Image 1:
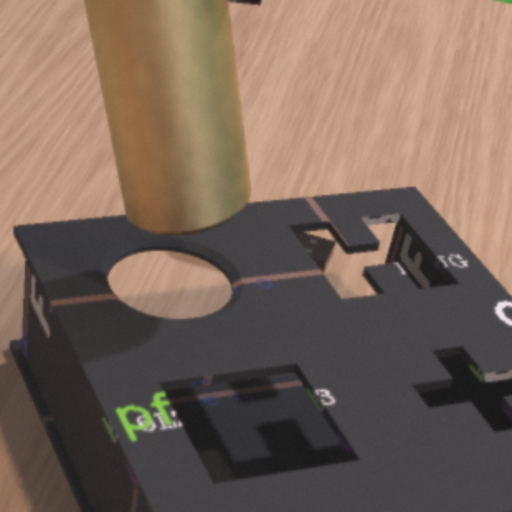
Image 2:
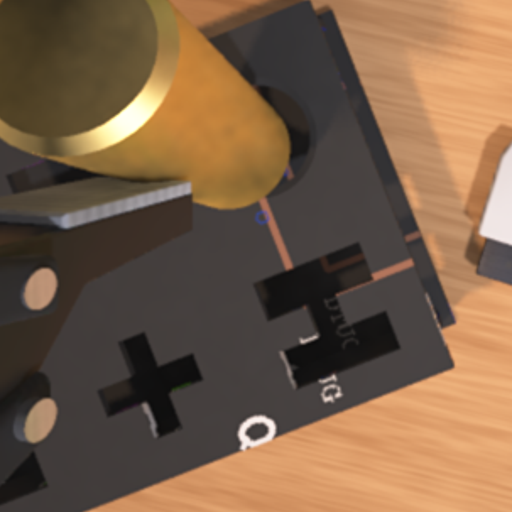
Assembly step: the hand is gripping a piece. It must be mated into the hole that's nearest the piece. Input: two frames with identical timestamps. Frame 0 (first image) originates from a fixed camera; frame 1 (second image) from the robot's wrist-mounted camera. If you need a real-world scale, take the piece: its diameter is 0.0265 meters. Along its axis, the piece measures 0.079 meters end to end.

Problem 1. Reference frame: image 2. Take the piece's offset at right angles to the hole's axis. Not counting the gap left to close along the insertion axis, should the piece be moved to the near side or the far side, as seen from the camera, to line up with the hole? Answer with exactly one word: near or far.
near

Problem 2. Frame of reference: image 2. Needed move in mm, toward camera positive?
0.7 mm

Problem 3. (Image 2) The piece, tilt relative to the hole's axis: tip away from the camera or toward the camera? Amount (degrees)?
Away, 8 degrees

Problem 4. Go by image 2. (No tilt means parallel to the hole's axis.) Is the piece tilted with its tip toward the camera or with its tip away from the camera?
It's tilted 8° with its tip away from the camera.

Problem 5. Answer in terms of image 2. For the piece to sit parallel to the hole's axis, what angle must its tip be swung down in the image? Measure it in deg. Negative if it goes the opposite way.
-14

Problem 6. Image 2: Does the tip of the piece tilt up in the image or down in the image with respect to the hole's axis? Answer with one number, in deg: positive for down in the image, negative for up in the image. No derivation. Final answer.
+14

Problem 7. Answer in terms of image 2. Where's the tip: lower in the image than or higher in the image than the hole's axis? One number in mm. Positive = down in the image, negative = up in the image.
+1.6

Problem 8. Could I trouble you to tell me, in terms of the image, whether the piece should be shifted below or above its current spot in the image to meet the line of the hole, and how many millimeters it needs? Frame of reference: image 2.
Above, 1.6 mm
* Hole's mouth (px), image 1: (171, 277)
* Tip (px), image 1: (189, 208)
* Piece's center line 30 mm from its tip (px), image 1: (166, 65)
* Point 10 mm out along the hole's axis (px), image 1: (176, 236)
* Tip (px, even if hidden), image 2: (234, 152)
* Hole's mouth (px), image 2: (256, 138)
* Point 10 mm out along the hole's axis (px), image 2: (244, 142)
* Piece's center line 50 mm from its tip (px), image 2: (154, 103)
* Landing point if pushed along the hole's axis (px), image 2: (255, 144)
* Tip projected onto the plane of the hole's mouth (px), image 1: (178, 278)
